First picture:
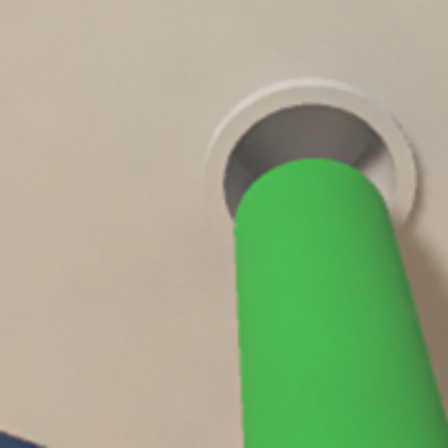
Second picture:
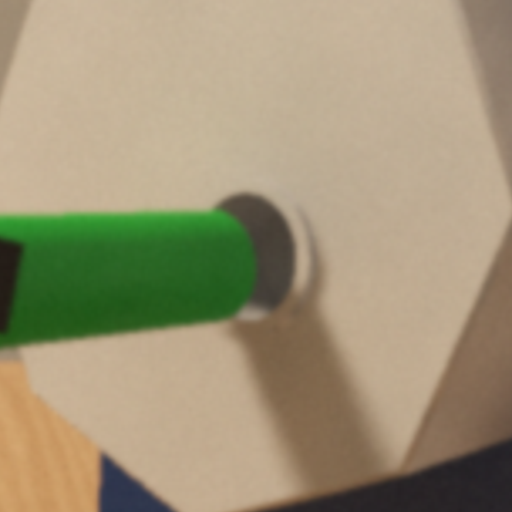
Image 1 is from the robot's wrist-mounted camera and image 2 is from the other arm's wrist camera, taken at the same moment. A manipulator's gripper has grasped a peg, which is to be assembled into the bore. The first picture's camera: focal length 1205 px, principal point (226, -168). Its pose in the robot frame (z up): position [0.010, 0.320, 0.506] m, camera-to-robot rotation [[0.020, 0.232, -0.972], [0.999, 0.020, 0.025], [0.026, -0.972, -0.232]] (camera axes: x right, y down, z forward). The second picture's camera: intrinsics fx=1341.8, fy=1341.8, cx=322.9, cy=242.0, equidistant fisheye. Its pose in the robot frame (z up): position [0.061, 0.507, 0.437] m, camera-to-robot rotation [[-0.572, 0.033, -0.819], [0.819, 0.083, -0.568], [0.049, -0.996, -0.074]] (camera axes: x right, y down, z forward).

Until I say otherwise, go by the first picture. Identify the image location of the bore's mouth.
(309, 183)

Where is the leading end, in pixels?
(311, 225)

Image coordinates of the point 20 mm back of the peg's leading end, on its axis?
(325, 311)

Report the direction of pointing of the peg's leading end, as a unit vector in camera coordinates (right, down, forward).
[-0.02, -0.23, 0.97]

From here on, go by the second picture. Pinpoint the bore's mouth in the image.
(245, 256)

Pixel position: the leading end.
(215, 266)

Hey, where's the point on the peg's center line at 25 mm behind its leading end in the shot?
(129, 272)

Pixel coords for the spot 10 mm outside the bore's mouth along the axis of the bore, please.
(214, 258)

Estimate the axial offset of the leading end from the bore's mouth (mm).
9.0

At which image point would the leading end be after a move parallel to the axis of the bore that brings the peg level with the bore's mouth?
(243, 264)

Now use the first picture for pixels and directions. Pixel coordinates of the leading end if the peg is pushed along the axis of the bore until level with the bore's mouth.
(306, 192)

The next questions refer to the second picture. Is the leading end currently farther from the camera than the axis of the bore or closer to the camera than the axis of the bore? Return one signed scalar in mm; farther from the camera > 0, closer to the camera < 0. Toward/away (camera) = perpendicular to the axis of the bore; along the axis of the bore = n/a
0.7

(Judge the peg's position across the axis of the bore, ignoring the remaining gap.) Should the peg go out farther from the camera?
No
